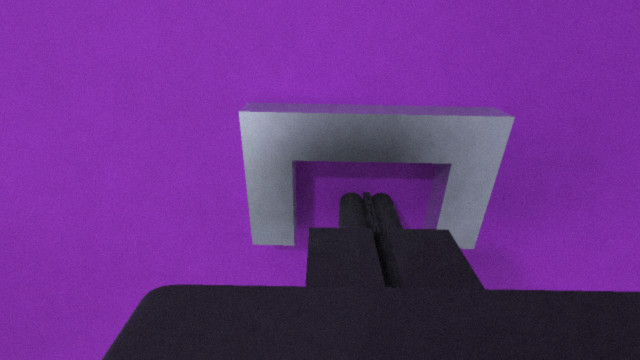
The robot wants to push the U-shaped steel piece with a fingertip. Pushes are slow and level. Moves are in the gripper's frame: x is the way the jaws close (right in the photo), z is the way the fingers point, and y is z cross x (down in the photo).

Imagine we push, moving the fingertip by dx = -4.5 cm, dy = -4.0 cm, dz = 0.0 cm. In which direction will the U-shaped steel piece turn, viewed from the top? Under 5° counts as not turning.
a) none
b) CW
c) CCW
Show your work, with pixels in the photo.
The push goes from (364, 212) to (245, 115).
In the photo, it goes mostly left.
The center of mass is at (368, 164).
The push's line passes below the center of mass.
Pushing left, below the center of mass, turns it clockwise.
Answer: b
